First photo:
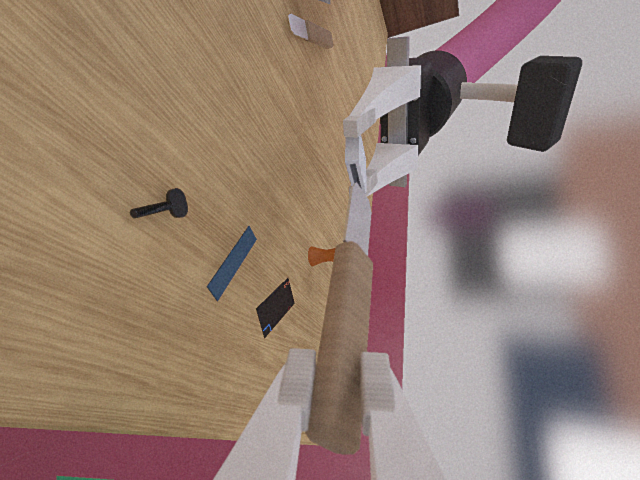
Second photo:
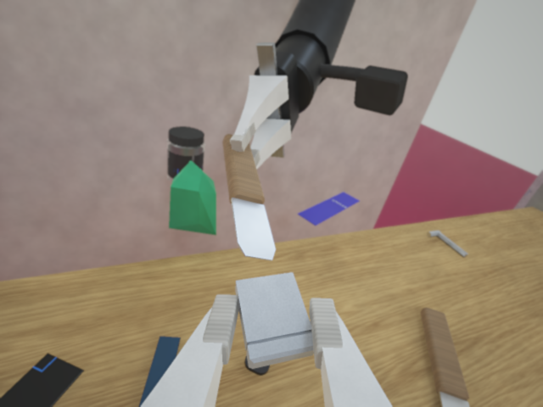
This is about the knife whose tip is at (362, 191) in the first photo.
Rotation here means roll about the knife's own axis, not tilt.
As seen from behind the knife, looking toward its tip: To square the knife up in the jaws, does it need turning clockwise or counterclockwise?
clockwise
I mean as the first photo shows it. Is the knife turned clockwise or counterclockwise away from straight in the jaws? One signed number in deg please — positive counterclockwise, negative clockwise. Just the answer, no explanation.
31.8
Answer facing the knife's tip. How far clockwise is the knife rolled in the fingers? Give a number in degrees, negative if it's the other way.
31.8
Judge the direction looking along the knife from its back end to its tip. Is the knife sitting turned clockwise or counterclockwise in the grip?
counterclockwise
